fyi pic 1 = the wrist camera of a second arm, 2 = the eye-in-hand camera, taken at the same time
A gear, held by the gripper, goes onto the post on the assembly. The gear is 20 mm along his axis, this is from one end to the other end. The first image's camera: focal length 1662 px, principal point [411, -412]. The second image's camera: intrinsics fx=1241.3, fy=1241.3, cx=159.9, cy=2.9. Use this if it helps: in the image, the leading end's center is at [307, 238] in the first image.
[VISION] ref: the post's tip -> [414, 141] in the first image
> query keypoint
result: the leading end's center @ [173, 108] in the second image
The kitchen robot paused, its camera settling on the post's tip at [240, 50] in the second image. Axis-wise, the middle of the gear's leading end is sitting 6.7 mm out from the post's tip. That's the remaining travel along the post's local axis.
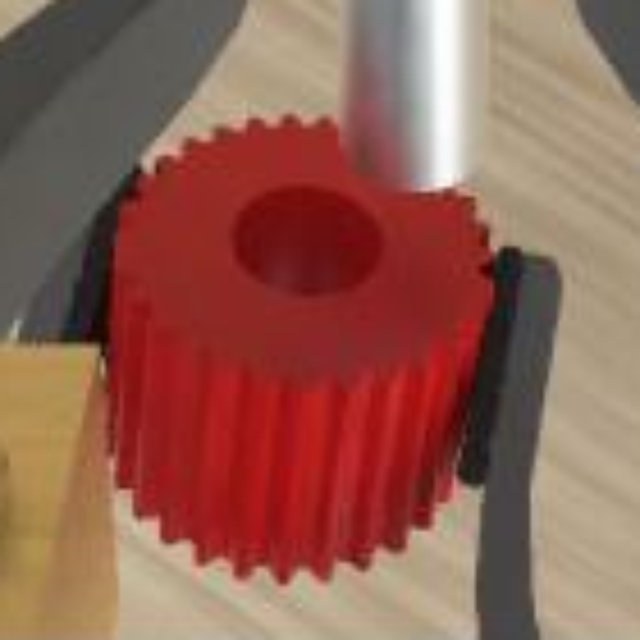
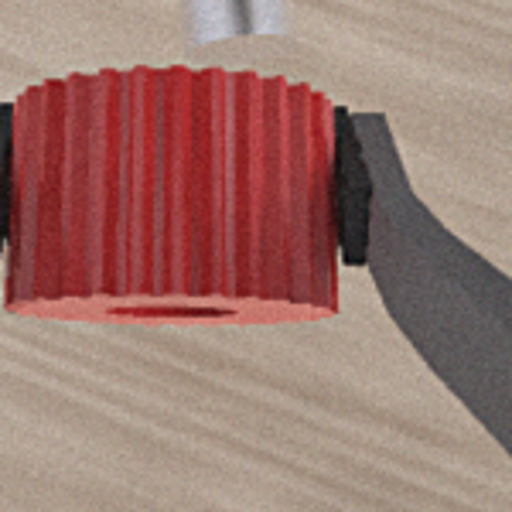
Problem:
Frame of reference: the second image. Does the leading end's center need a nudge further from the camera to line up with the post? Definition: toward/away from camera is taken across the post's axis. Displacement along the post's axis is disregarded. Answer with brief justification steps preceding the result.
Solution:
The second image: leading end at [173, 108], post at [240, 50]
The first image: leading end at [307, 238], post at [414, 141]
Let g be the gap along the axis, d the offset away from the second image's camera, and s the offset to the right in the second image
s ≈ -7.7 mm
In the second image it looks 4.9 mm out along the axis: 0.97 g + 0.24 d + 0.01 s = 4.9
In the first image it looks 7.7 mm out along the axis: 0.77 g - 0.62 d + 0.16 s = 7.7
Solving: g = 6.7 mm, d = -6.1 mm
So: Yes

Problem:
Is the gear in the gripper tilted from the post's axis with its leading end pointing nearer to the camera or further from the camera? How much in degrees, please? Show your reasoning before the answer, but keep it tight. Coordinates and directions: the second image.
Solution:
If it were straight, the gear would be seen about 78° from end-on
It's seen about 76° from end-on
Its back end leans 78 - 76 = 2° nearer to the camera, so its leading end points further from the camera
So: Further, 2 deg

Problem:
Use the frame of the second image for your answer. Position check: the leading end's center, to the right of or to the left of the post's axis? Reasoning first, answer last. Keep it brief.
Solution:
Leading end at [173, 108], post at [240, 50]
Gap along the axis ≈ 6.7 mm
Pushed straight on, it lands at [165, 45]
Its miss has a component of 73.9 px to the left
Scale that way ≈ 9.56 px/mm
Offset = 73.9 / 9.56 = 7.7 mm
So: Left

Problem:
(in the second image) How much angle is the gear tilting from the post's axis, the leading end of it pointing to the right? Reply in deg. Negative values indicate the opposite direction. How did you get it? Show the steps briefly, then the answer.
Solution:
Leading end at [173, 108]
10 mm back along its center line: [172, 207]
If it were straight, that would be at [184, 207]
The difference has a component of 12.2 px to the left
At about 10.16 px/mm, that's 12.2 / 10.16 = 1.2 mm
Its back end leans asin(1.2 / 10) = 7° that way, so its leading end points to the right
So: 7

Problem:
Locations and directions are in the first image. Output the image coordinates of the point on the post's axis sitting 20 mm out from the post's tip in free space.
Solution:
[415, 322]

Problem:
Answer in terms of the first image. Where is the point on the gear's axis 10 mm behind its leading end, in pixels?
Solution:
[296, 331]

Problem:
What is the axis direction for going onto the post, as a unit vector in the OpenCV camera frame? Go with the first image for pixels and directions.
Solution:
[-0.01, -0.93, -0.37]

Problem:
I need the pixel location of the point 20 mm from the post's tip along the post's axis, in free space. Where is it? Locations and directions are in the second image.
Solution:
[266, 238]

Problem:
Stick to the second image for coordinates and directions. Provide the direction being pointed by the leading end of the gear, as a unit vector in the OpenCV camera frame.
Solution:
[0.01, -0.95, 0.33]

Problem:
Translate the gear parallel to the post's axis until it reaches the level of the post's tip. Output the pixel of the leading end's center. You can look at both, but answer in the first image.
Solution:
[305, 175]

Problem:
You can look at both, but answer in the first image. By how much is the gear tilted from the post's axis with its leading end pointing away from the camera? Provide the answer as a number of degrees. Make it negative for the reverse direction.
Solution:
1
